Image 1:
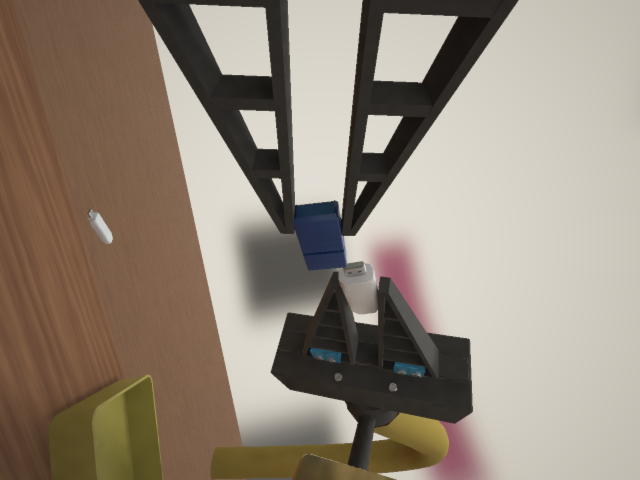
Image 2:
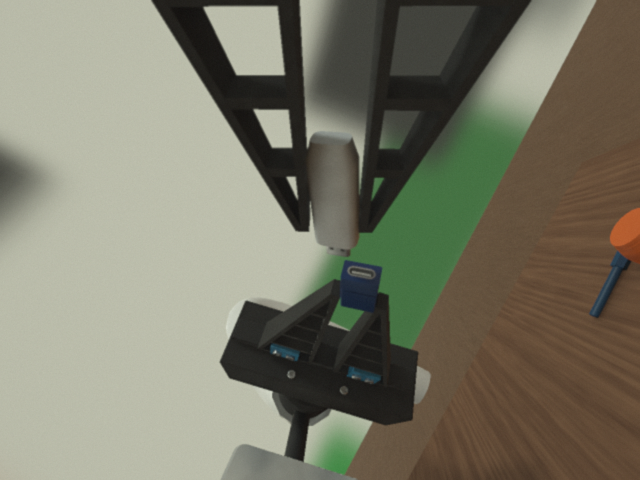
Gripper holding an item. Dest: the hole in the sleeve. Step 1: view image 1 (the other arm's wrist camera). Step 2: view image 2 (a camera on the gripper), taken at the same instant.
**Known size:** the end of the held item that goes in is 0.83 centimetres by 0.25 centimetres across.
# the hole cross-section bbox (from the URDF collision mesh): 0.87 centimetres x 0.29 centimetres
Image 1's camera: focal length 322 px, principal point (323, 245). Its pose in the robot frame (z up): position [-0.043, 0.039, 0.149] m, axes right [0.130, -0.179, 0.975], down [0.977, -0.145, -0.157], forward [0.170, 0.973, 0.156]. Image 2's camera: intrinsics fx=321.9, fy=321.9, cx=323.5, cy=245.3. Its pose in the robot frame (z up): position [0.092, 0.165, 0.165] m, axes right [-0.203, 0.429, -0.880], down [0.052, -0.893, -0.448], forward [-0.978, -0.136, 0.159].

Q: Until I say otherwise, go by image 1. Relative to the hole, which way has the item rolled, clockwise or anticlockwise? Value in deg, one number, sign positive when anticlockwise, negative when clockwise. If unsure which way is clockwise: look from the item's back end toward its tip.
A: -2

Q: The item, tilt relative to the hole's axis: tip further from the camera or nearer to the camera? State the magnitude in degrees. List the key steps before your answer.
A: Tip at (353, 265)
30 mm back along its center line: (363, 297)
If it were straight, that would be at (359, 307)
The difference has a component of 8.1 px further from the camera
At about 2.01 px/mm, that's 8.1 / 2.01 = 4.0 mm
Its back end leans asin(4.0 / 30) = 8° that way, so its tip points nearer to the camera
Answer: 8° nearer

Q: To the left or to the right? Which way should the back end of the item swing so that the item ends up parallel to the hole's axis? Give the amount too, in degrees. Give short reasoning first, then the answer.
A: Tip at (353, 265)
30 mm back along its center line: (363, 297)
If it were straight, that would be at (359, 307)
The difference has a component of 6.0 px to the right
At about 2.3 px/mm, that's 6.0 / 2.3 = 2.6 mm
Its back end leans asin(2.6 / 30) = 5° that way, so its tip points to the left
Answer: 5° left

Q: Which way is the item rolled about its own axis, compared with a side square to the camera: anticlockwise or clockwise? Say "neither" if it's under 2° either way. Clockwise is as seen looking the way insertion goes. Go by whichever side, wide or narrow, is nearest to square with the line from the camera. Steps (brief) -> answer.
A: Across its tip, its midline runs from (342, 266) to (364, 263)
Square to the camera, that would run from (342, 268) to (364, 261)
So it's rolled about 10° anticlockwise
Answer: Anticlockwise

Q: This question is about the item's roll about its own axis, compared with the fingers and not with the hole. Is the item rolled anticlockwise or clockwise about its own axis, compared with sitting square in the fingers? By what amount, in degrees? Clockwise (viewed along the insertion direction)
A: 14° clockwise
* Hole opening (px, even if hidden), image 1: (327, 260)
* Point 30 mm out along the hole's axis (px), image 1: (337, 304)
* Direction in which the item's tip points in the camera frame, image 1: [-0.22, -0.53, -0.82]
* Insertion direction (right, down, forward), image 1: [-0.16, -0.65, -0.74]
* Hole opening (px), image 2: (361, 272)
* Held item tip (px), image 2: (338, 253)
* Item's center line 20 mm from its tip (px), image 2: (335, 207)
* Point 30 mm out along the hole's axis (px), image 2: (367, 216)
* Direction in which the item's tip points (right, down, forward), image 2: [0.08, 0.69, 0.72]
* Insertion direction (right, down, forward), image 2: [0.05, 0.57, 0.82]
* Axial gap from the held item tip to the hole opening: 6.5 mm
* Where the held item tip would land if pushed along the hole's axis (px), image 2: (338, 263)
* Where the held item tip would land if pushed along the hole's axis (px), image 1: (351, 253)

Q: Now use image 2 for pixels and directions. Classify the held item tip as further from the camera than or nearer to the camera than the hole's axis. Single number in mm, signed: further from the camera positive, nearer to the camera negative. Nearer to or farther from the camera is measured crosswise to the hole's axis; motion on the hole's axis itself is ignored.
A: 3.2

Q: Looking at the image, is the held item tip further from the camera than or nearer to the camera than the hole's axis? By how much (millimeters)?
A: 3.2 mm further
